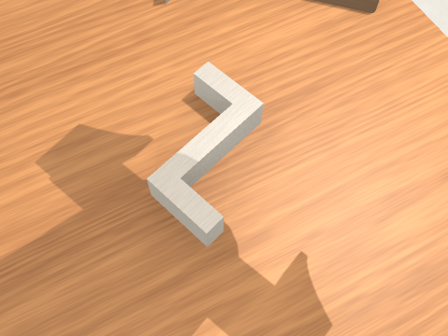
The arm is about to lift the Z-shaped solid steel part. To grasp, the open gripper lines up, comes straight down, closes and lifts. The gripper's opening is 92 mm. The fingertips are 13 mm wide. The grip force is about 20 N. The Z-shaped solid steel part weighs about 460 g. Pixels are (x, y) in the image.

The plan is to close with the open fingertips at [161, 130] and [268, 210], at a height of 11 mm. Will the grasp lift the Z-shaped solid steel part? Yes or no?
Yes
